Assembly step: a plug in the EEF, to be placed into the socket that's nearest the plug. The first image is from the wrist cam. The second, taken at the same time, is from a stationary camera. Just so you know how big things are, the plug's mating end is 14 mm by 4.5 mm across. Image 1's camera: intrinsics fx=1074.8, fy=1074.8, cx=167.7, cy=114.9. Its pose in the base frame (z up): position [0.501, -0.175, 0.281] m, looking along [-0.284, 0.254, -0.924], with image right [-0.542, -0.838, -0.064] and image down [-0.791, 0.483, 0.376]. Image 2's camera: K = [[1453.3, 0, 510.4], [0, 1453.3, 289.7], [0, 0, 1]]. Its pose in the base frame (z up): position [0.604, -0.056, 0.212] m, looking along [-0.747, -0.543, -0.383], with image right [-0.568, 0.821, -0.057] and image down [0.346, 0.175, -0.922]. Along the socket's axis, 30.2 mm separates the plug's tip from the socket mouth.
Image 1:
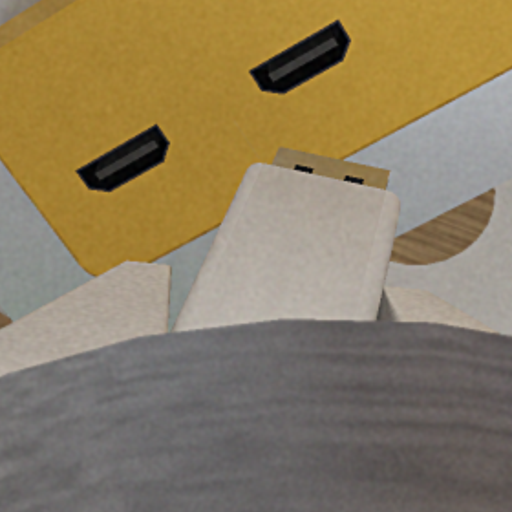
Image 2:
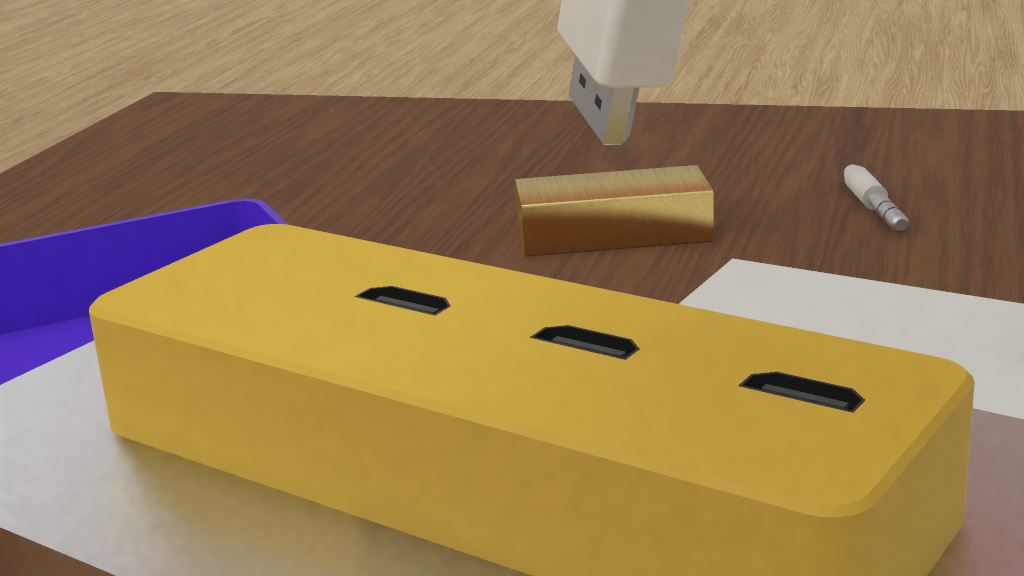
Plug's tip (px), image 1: (332,172)
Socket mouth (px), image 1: (303,61)
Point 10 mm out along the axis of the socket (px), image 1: (306,84)
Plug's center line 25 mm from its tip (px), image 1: (291,291)
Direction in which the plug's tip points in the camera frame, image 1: [0.30, -0.46, 0.84]
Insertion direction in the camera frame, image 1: [0.06, -0.38, 0.92]
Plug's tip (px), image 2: (600,120)
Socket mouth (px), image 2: (588,340)
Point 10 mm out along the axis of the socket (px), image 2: (585,273)
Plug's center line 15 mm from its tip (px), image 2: (620,14)
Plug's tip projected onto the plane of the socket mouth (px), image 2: (607,328)
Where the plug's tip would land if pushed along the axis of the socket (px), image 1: (316,87)

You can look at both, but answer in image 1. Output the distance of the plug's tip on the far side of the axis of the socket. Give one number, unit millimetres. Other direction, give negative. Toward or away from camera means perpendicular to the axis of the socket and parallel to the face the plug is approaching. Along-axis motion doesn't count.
+4.5

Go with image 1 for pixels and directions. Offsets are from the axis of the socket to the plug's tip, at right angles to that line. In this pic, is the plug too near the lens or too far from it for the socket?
Too far

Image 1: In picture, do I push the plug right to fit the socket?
No

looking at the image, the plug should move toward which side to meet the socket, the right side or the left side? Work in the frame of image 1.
the left side

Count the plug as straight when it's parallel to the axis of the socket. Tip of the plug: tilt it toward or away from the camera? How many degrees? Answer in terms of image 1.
Away, 4°

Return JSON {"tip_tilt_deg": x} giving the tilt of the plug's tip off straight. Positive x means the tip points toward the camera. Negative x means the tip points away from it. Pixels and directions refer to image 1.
{"tip_tilt_deg": 4}

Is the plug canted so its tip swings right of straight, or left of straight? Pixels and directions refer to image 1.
Right

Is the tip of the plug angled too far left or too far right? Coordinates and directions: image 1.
Too far right

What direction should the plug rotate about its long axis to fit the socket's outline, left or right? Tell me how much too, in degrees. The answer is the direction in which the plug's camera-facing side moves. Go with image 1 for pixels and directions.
Left, 38°

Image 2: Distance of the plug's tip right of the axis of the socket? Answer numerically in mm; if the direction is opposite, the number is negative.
+2.8

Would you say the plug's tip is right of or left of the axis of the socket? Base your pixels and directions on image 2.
Right

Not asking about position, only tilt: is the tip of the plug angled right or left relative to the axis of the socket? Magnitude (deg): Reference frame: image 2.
Left, 12°

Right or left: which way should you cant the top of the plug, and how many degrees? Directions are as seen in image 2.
Left, 12 degrees

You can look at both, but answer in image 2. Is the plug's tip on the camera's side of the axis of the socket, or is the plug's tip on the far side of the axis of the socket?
Far side

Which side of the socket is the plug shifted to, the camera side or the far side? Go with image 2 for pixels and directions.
The far side, 3.8 mm.
